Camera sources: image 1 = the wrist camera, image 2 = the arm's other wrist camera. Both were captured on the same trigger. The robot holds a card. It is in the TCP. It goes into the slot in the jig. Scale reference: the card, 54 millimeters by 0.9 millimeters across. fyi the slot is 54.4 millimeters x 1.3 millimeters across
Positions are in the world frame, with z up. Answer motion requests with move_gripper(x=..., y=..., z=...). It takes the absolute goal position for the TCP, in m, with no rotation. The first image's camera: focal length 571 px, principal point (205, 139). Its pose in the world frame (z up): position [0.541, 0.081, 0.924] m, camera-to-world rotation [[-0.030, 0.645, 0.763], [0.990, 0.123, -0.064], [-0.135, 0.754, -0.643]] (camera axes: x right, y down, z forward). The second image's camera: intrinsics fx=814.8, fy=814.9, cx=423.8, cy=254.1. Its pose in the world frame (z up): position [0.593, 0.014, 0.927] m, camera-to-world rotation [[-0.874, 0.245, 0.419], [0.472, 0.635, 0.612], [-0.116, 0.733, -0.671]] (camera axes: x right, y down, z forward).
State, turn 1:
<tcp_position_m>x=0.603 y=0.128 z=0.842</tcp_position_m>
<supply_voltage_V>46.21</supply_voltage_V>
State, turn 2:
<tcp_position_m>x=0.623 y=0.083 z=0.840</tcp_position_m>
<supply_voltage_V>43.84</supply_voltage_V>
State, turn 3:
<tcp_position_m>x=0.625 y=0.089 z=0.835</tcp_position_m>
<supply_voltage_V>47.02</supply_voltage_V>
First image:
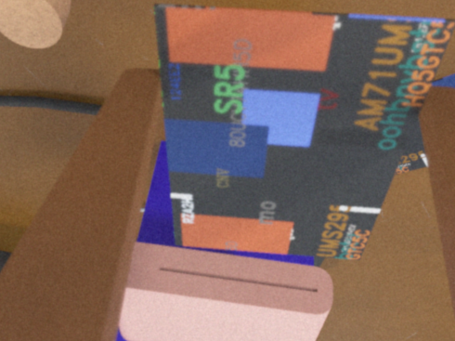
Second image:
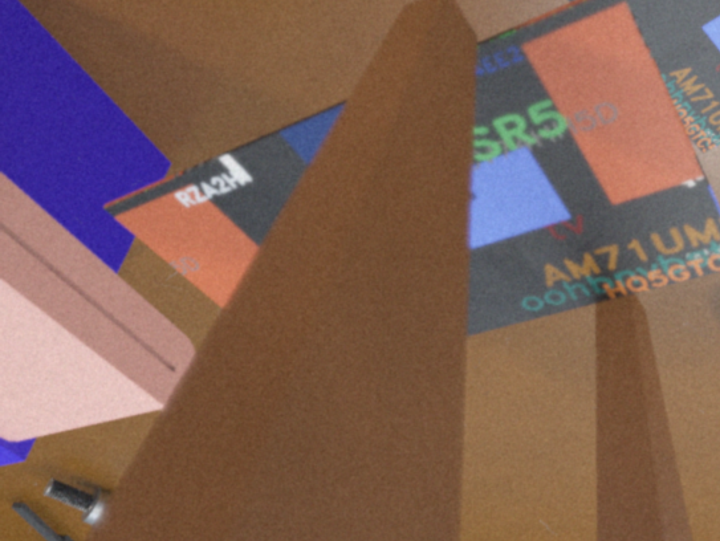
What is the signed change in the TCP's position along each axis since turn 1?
x=0.022 y=-0.039 z=-0.007

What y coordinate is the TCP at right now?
0.089
